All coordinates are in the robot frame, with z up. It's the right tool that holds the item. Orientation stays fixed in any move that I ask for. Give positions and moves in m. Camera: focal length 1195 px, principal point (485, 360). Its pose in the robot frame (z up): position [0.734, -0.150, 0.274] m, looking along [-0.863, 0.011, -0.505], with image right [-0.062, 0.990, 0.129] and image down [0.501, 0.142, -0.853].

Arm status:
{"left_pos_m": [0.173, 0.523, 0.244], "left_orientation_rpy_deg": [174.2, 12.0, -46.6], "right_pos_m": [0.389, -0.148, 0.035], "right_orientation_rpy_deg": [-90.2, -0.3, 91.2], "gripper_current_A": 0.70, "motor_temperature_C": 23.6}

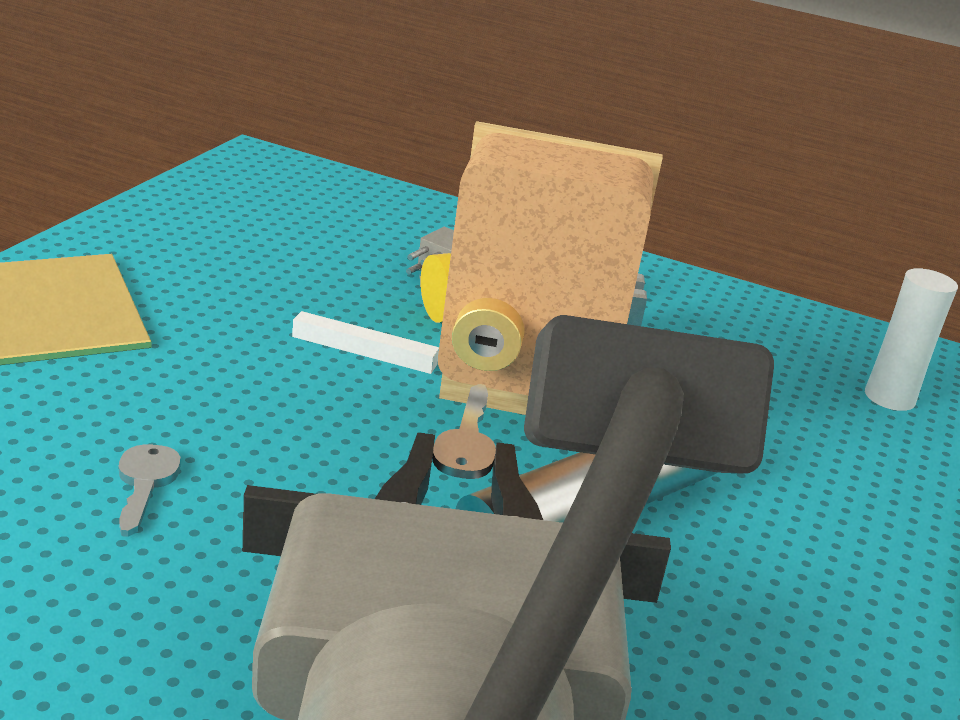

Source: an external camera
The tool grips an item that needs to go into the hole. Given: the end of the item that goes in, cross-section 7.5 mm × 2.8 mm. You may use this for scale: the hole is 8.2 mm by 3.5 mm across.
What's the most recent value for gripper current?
0.70 A

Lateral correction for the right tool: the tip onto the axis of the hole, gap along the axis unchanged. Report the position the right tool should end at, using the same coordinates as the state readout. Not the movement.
[0.389, -0.149, 0.051]
